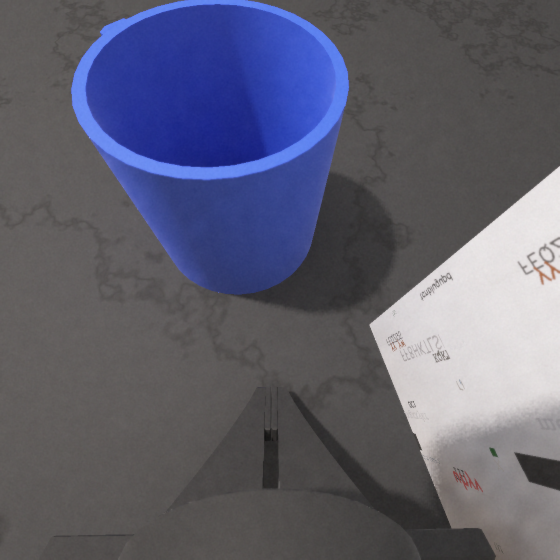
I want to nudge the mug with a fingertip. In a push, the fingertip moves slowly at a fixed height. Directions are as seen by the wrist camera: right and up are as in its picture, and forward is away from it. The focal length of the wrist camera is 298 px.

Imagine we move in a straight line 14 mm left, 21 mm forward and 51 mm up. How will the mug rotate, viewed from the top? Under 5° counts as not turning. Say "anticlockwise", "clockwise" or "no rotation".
no rotation

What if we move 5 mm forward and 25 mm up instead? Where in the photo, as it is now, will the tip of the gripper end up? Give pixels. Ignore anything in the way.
(271, 325)

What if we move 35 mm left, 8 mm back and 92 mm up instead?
(174, 147)

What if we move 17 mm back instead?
(269, 411)
